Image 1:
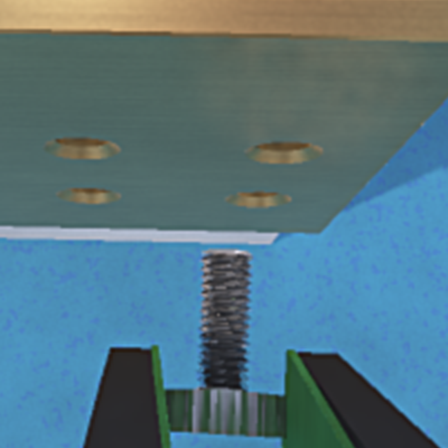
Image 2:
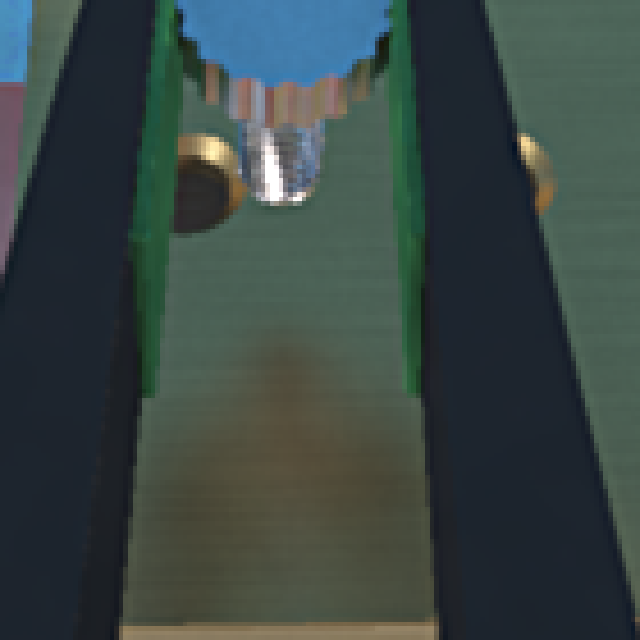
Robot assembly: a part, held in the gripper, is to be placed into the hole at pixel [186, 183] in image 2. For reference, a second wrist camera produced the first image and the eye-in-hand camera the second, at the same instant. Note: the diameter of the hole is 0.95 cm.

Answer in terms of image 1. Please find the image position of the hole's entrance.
(283, 153)

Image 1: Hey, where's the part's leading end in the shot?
(227, 253)

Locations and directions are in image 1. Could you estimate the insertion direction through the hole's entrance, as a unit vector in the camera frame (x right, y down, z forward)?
[0.03, -0.98, 0.20]

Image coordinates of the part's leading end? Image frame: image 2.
(279, 170)

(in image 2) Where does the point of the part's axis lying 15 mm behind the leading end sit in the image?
(282, 80)

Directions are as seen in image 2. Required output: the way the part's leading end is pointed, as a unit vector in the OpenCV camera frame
[-0.03, 0.65, 0.76]

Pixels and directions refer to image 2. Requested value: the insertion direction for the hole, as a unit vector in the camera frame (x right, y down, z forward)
[0.00, 0.64, 0.77]

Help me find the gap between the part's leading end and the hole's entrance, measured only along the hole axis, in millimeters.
19

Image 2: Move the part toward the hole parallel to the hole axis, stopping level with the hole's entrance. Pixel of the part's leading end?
(282, 271)

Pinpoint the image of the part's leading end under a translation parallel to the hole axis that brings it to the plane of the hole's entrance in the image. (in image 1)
(227, 131)

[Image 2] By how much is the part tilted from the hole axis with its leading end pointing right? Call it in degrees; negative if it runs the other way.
-2

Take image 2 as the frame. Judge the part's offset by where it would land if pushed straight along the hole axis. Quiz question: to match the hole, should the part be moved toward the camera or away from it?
Away from it

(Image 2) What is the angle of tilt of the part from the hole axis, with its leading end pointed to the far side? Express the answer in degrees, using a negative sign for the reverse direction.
0

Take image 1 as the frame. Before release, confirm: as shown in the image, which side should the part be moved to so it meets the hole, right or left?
Right

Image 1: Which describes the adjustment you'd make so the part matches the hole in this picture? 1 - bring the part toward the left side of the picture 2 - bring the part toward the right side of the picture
2
